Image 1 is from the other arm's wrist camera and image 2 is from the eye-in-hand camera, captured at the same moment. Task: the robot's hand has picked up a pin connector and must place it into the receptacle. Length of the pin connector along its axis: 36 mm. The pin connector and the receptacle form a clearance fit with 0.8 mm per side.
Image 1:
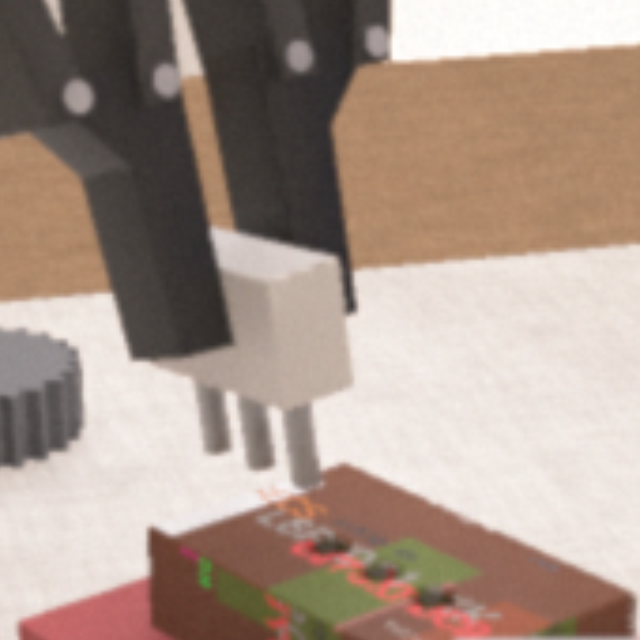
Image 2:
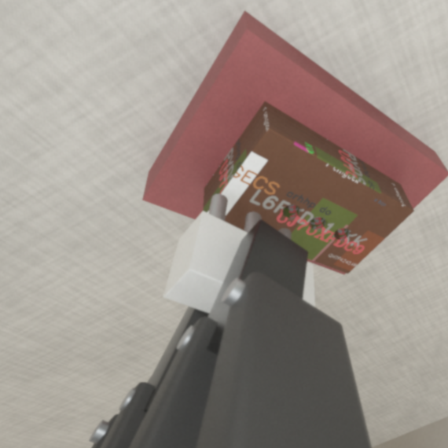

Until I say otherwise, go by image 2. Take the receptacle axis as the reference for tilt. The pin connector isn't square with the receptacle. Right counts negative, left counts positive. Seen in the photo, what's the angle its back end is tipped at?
6.7°
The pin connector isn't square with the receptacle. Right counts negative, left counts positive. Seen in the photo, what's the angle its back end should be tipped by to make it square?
-6.7°
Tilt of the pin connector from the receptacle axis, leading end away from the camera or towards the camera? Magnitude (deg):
0.2° away
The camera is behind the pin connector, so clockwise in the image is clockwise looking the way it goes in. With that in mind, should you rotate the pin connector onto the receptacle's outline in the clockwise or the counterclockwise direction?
Rotate it in the counterclockwise direction.
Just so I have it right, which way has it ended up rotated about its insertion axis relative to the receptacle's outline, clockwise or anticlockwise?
Clockwise
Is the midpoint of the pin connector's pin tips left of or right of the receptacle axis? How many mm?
21.3 mm left
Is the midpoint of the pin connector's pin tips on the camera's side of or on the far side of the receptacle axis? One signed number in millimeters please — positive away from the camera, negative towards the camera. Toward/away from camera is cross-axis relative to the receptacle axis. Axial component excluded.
-16.5
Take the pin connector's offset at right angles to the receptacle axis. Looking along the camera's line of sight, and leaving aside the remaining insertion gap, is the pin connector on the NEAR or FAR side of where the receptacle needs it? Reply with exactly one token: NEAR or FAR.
NEAR
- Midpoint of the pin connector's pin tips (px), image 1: (261, 466)
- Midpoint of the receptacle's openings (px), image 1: (380, 570)
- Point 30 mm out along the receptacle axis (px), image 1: (381, 385)
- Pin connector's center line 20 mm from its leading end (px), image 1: (244, 346)
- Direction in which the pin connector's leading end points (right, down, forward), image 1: [0.14, 0.91, 0.38]
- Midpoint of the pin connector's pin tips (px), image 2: (253, 217)
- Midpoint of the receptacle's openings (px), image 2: (317, 224)
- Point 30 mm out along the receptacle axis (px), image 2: (332, 287)
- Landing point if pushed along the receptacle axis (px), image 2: (252, 199)
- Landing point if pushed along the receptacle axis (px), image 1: (262, 518)
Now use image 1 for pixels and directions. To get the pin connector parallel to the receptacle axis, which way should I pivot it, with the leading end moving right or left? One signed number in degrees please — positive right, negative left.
-6.6
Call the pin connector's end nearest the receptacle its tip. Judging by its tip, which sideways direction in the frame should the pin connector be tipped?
Left
